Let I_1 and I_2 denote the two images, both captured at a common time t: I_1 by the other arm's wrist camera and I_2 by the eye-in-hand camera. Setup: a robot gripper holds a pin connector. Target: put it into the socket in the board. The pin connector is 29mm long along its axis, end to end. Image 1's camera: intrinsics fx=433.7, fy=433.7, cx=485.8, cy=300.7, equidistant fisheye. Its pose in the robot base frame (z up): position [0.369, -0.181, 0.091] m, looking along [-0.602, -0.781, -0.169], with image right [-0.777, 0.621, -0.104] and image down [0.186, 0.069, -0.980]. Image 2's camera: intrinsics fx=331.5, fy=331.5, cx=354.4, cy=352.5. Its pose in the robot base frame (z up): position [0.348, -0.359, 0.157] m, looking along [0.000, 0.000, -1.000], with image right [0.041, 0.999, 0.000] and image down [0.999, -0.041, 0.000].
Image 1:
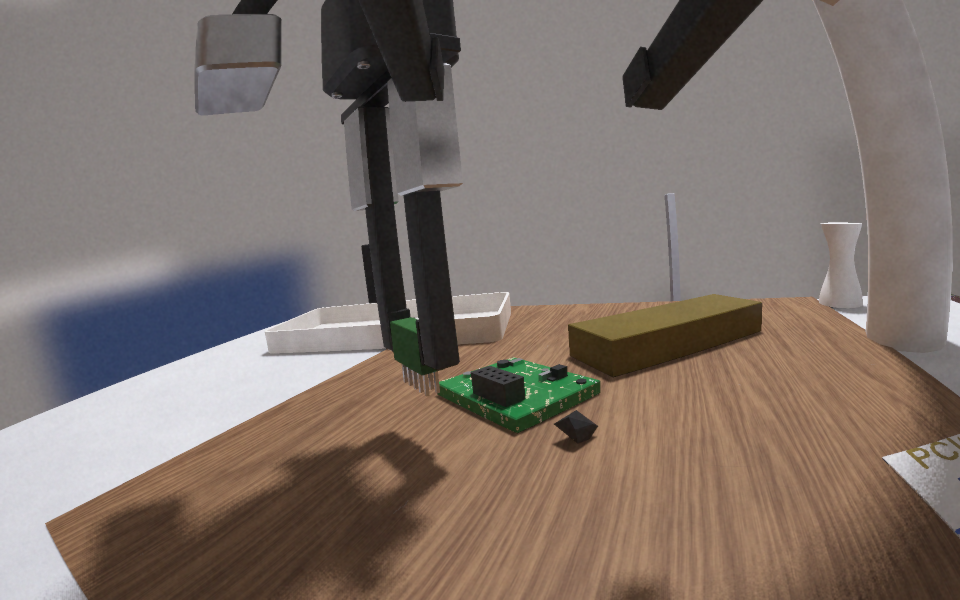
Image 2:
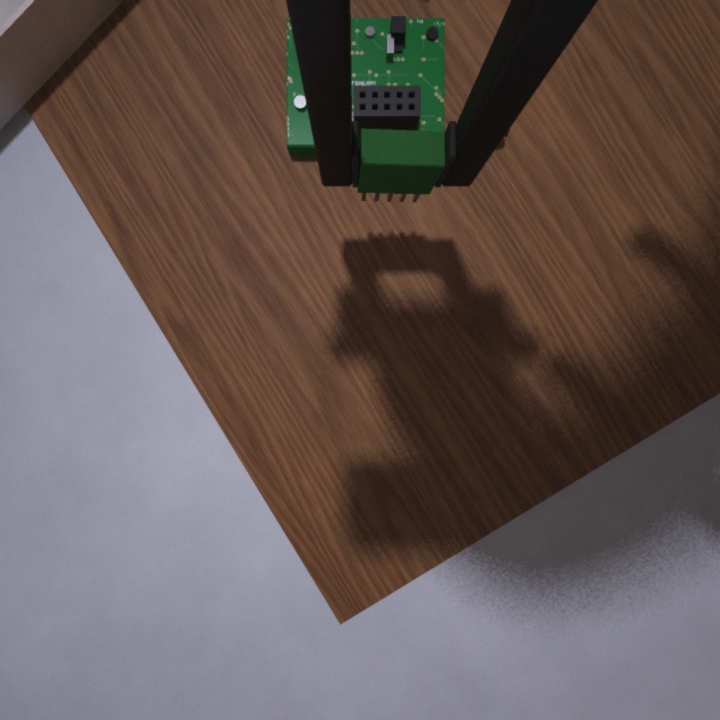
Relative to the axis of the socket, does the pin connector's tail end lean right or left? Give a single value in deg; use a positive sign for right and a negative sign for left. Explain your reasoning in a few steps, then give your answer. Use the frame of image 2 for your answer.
Leading end at (388, 193)
20 mm back along its center line: (398, 163)
If it were straight, that would be at (394, 164)
The difference has a component of 3.0 px right
At about 2.97 px/mm, that's 3.0 / 2.97 = 1.0 mm
Its tail end leans asin(1.0 / 20) = 3° that way, so its leading end points left
=> 3

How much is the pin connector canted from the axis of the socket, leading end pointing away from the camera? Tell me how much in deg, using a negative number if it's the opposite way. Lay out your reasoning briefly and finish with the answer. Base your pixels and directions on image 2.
Leading end at (388, 193)
20 mm back along its center line: (398, 163)
If it were straight, that would be at (394, 164)
The difference has a component of 1.5 px farther from the camera
At about 2.97 px/mm, that's 1.5 / 2.97 = 0.5 mm
Its tail end leans asin(0.5 / 20) = 1° that way, so its leading end points closer to the camera
=> -1

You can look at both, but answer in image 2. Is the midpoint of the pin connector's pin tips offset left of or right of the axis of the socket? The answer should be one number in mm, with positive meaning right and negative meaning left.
6.6

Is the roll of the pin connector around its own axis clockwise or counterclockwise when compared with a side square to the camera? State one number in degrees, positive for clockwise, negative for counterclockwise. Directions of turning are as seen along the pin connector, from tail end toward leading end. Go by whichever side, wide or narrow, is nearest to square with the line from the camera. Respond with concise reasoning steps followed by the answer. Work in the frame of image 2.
Across its leading end, its midline runs from (361, 192) to (416, 194)
Square to the camera, that would run from (362, 184) to (414, 202)
So it's rolled about 17° counterclockwise
=> -17

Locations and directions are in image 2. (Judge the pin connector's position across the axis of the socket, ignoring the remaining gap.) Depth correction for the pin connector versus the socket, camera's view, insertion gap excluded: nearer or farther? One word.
farther

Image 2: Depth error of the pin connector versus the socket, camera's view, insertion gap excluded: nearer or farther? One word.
nearer

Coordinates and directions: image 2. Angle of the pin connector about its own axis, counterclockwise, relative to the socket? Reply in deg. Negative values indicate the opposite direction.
0

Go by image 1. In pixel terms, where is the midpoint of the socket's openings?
(496, 374)

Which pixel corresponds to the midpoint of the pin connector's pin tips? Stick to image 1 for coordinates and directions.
(421, 387)

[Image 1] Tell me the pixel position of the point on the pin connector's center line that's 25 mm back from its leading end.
(415, 332)

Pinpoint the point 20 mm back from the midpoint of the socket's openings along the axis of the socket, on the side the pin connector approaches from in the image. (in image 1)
(492, 335)

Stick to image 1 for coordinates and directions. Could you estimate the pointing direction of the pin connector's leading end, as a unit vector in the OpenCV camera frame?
[0.06, 0.98, 0.20]

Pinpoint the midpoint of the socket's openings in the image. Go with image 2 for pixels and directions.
(387, 100)

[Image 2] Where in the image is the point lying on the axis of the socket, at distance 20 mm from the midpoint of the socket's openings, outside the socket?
(392, 57)

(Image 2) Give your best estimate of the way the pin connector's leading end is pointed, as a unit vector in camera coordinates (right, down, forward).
[-0.05, 0.02, 1.00]

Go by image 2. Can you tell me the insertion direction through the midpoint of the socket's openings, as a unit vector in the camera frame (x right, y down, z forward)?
[0.00, 0.00, 1.00]

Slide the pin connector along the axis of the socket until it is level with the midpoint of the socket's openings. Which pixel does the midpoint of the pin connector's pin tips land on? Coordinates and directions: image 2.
(387, 200)

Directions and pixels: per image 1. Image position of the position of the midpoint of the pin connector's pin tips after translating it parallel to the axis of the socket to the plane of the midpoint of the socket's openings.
(423, 399)
